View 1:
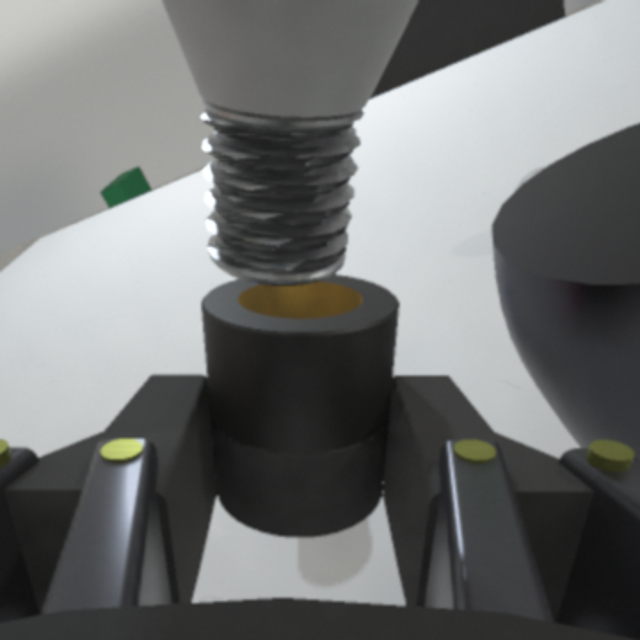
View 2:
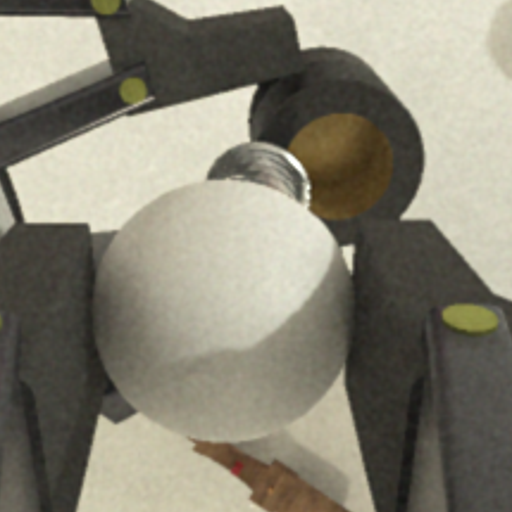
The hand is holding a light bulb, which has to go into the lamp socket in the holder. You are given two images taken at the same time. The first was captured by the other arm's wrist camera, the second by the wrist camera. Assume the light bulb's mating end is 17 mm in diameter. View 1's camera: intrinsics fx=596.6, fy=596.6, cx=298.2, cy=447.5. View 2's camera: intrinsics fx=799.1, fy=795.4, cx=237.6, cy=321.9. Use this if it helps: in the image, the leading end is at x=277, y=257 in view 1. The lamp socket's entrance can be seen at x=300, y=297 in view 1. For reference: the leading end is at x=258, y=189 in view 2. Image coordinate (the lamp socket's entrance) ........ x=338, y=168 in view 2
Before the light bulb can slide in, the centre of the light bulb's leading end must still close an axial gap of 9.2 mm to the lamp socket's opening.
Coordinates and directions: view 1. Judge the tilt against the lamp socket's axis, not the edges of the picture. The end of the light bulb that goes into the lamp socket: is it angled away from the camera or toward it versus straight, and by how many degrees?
Away from the camera, 9°
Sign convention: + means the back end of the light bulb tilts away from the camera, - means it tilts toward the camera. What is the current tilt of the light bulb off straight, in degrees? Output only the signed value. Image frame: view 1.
-9
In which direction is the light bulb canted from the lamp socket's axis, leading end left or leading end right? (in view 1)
Left
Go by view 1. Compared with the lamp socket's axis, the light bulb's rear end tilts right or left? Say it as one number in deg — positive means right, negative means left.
+3
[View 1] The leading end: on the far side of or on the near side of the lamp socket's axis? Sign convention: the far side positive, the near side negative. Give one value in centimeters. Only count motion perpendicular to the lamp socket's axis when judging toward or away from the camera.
-1.36
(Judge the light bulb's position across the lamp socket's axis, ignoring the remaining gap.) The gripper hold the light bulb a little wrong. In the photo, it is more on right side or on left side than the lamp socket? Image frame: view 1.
Left side
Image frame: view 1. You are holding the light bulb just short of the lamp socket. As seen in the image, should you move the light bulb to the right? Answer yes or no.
Yes
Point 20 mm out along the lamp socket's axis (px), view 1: x=300, y=147
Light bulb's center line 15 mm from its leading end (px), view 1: x=282, y=118
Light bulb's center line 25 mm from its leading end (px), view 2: x=236, y=265
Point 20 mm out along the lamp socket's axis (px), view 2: x=354, y=207
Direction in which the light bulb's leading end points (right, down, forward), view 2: [0.13, -0.55, 0.83]
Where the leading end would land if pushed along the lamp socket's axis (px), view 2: x=256, y=172
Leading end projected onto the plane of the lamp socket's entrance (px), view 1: x=278, y=330
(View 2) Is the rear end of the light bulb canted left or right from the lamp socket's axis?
Left
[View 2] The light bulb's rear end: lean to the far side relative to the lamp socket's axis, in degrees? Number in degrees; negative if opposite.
+3
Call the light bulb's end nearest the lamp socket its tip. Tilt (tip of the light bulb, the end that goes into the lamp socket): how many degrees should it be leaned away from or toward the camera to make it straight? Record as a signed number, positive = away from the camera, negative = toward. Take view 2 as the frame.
3°
